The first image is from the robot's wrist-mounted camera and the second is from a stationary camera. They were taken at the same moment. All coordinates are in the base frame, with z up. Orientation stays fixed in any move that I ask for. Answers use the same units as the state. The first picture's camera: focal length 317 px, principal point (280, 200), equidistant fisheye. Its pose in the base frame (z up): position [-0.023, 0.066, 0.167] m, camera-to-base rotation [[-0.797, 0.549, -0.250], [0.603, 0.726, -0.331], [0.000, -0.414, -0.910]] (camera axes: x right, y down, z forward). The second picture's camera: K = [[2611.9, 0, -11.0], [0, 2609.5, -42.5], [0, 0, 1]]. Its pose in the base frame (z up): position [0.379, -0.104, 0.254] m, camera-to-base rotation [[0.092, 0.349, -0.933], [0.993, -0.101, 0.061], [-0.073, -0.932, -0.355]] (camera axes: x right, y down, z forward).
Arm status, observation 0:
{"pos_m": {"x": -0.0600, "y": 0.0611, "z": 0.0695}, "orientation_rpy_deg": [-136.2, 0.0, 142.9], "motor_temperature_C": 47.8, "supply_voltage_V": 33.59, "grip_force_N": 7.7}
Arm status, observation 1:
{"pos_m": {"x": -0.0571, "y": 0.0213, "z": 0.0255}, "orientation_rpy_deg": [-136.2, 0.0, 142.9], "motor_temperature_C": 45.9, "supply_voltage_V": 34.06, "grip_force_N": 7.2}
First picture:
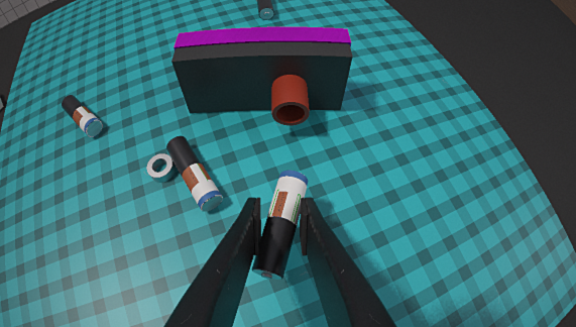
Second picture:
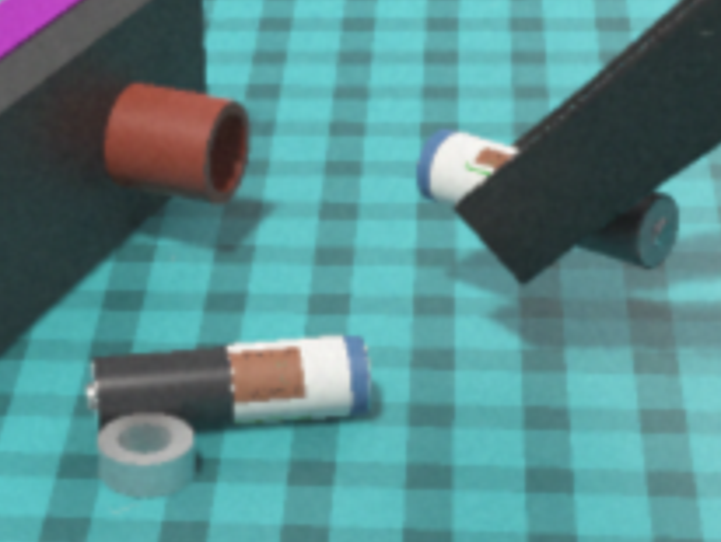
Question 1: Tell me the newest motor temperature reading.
45.9 C
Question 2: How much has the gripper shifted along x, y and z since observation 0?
{"x": 0.0029, "y": -0.0398, "z": -0.0440}
